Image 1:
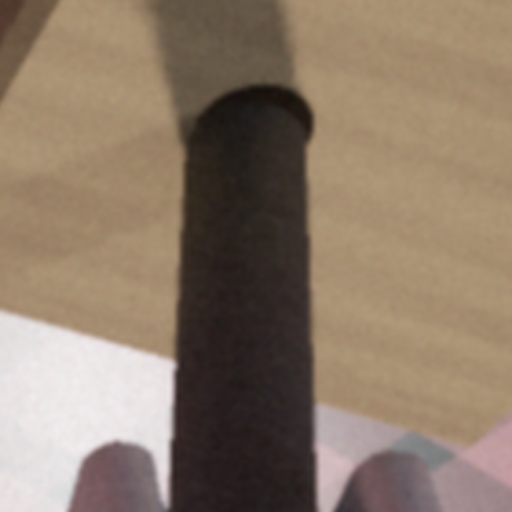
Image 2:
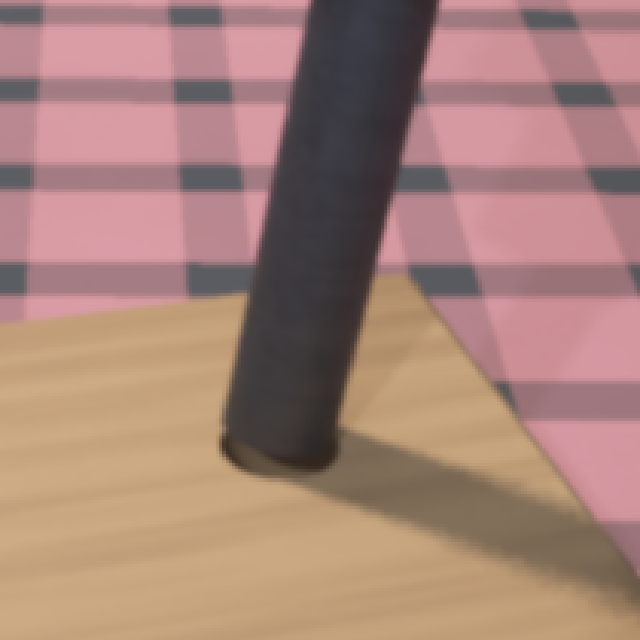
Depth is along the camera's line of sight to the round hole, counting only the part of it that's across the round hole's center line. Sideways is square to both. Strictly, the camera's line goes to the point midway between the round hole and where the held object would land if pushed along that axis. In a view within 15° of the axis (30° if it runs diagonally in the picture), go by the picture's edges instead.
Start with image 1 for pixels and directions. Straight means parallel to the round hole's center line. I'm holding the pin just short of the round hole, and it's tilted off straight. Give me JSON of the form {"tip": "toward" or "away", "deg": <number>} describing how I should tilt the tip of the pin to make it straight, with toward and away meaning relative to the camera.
{"tip": "toward", "deg": 5}
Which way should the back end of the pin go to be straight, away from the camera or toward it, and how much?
Away from the camera, 5 degrees.
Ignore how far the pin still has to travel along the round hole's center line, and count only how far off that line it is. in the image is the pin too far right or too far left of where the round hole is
too far left
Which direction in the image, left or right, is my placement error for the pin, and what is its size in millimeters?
Left, 0.8 mm
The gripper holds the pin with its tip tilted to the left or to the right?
The tip is tilted to the right.
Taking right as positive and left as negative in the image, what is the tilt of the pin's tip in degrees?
9°
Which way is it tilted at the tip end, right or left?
right
